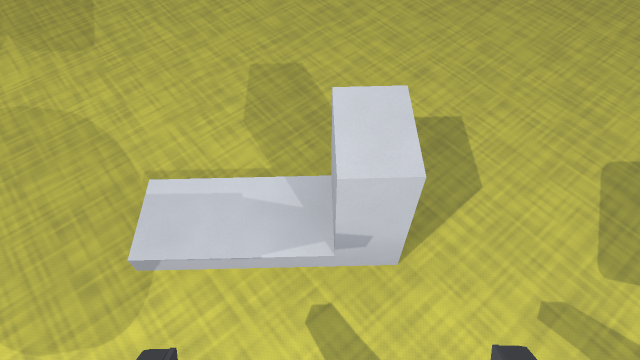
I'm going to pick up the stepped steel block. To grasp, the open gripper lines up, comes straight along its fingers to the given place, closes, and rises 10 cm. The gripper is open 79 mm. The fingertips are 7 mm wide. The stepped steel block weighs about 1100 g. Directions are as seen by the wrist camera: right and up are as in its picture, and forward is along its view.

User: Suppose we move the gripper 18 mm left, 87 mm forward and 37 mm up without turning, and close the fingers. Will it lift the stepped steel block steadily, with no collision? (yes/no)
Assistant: no
